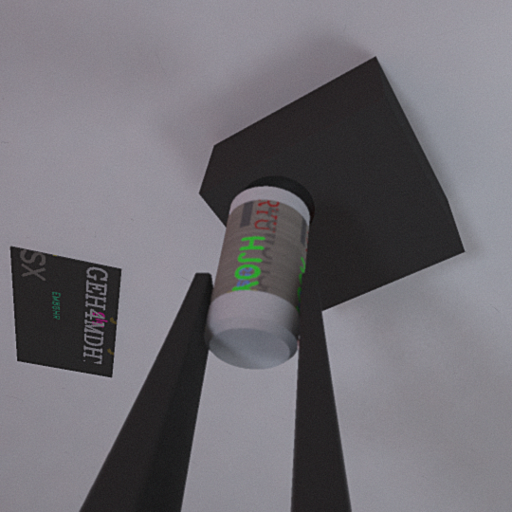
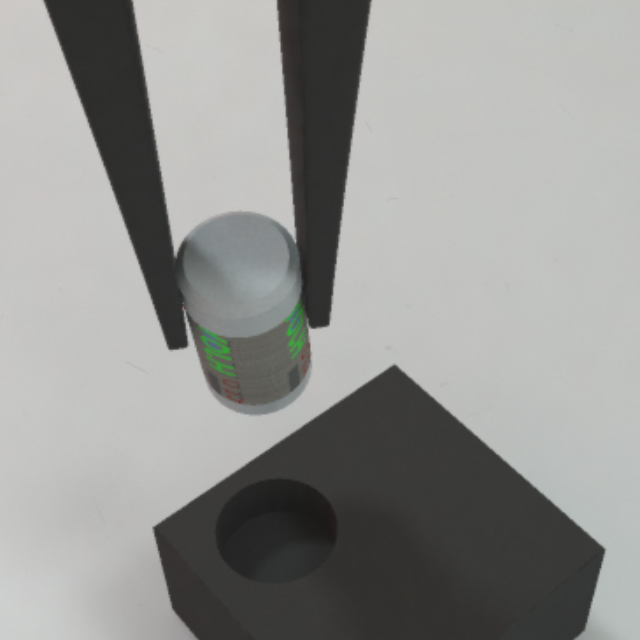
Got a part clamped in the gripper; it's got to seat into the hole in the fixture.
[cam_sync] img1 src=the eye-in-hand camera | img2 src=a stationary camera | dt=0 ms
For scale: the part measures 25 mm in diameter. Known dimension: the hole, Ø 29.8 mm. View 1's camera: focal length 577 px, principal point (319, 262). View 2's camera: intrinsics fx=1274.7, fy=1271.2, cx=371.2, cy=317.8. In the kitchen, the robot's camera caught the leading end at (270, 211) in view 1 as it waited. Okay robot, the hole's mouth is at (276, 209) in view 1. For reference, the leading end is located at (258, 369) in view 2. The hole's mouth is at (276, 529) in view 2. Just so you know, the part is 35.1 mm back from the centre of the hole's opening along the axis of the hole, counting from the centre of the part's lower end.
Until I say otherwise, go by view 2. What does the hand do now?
Swing the part's tail end 2 degrees to the right and 13 degrees away from the viewer, pivoting on its leading end. Move the part 21.8 mm toward the viewer. Then slide it straight in.
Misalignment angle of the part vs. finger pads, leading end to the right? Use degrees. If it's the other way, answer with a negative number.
3
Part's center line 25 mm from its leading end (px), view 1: (261, 272)
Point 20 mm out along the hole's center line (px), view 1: (273, 239)
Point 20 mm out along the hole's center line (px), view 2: (271, 483)
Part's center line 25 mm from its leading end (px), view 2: (248, 319)
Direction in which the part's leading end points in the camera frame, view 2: [0.01, 0.47, 0.88]
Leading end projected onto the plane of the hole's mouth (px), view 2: (268, 456)
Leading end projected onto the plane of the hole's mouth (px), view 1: (277, 159)
